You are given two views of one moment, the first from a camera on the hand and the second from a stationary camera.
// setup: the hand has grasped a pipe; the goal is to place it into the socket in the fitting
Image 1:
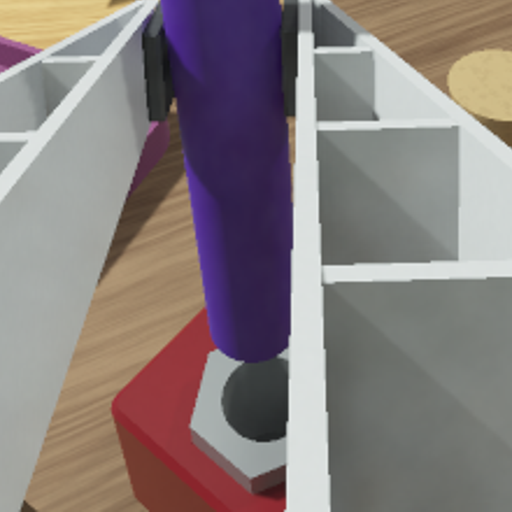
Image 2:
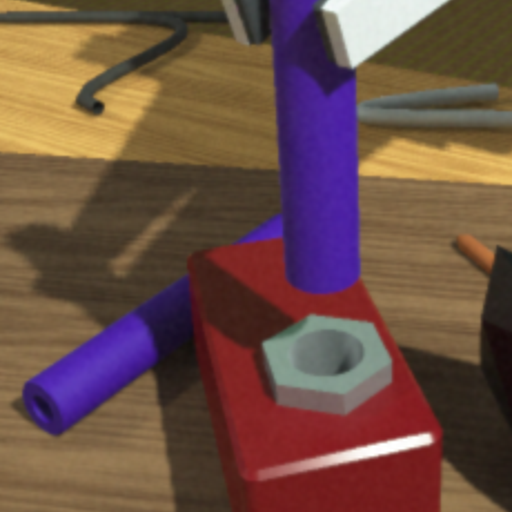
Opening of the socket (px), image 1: (266, 397)
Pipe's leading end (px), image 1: (254, 320)
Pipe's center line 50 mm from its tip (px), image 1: (229, 84)
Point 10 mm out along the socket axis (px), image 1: (262, 362)
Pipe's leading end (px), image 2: (322, 272)
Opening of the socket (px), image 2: (326, 352)
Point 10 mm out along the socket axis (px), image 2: (324, 310)
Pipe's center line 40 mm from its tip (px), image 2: (315, 78)
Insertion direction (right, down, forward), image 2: [0.02, 0.92, 0.40]
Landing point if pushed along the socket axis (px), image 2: (326, 356)
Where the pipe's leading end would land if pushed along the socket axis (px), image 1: (261, 390)
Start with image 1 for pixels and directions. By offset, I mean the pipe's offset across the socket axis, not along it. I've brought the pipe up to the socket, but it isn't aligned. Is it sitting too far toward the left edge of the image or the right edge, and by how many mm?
The left edge, 0.6 mm
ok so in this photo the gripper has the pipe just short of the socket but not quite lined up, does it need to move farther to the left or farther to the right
farther to the right
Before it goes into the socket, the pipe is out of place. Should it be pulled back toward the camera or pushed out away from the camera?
Pulled back
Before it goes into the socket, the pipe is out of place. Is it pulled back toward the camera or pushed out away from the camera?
Pushed out
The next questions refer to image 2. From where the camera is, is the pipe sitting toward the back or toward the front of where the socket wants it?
front
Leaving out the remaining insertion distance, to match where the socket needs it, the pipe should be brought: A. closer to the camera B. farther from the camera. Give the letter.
B
